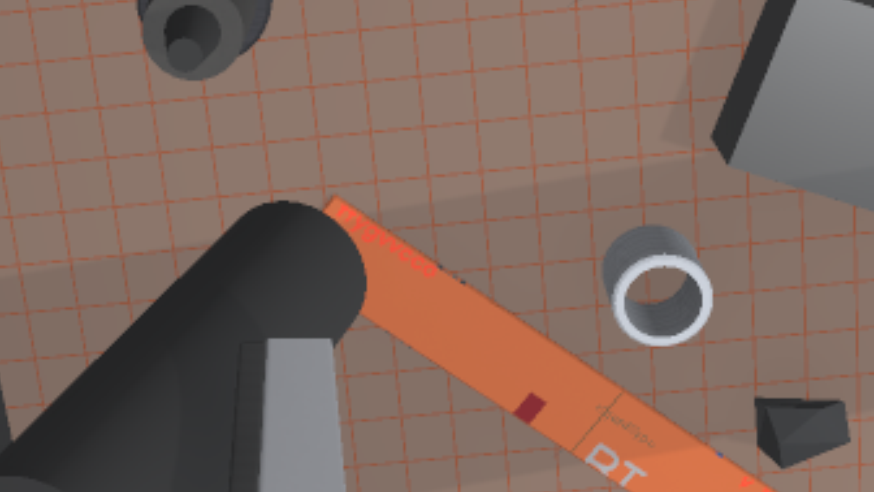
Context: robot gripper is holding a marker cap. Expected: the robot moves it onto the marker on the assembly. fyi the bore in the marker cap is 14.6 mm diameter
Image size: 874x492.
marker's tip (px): (184, 55)
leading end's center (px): (295, 271)
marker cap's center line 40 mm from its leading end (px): (131, 459)
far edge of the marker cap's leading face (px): (282, 336)
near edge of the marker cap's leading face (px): (307, 203)
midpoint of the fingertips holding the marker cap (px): (127, 417)
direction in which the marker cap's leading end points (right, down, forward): [0.33, -0.28, 0.90]
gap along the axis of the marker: 14.1 mm
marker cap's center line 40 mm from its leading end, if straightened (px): (277, 464)
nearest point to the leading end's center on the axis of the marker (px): (171, 93)
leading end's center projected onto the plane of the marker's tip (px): (299, 221)
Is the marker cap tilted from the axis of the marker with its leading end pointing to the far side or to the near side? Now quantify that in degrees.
near side, 5°
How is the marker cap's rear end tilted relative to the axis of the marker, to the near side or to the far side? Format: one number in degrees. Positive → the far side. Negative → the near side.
5
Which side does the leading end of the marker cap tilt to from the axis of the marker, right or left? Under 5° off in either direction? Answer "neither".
right
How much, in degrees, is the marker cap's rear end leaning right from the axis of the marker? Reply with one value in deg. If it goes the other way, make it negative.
-19
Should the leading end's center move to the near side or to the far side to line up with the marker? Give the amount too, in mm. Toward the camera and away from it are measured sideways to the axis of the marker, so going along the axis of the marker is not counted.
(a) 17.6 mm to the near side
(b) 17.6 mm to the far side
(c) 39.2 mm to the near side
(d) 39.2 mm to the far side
a
